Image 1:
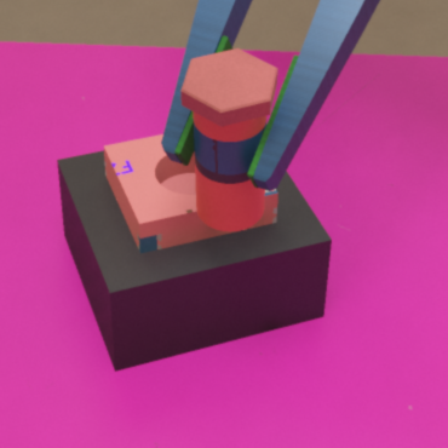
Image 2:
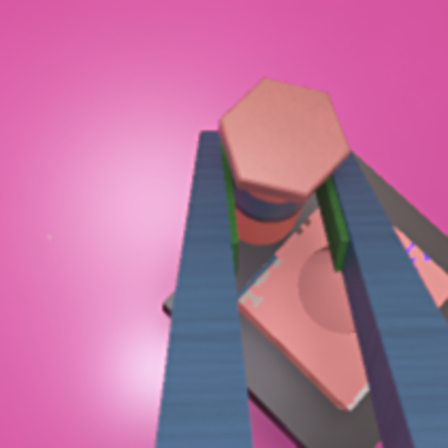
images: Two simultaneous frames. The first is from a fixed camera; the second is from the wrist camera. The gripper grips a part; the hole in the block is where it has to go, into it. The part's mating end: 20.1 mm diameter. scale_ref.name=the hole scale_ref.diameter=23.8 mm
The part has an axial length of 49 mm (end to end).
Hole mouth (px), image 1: (191, 171)
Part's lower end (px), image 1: (230, 206)
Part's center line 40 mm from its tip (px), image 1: (230, 103)
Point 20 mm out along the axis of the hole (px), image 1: (191, 120)
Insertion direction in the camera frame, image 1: [-0.03, 0.79, 0.61]
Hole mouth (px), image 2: (341, 288)
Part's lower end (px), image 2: (259, 207)
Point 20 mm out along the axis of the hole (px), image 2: (361, 279)
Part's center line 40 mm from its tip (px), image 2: (279, 150)
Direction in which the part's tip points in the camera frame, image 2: [-0.02, 0.38, 0.92]
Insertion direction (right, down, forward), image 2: [-0.04, 0.29, 0.96]
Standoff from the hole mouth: 8.8 mm
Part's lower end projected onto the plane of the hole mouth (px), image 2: (255, 214)
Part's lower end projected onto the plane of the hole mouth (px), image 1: (229, 229)
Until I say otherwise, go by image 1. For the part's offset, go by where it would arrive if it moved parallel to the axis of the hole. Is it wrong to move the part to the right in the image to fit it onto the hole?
Yes
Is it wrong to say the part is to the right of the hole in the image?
No
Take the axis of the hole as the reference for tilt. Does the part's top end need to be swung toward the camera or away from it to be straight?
The top end needs to be swung away from the camera.
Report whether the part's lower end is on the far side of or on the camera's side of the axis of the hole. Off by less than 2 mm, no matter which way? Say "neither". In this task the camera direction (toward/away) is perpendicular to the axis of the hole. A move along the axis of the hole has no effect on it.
Camera's side
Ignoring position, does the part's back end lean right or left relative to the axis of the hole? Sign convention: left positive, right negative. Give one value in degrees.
+1
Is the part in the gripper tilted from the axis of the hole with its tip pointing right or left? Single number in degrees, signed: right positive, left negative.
+1
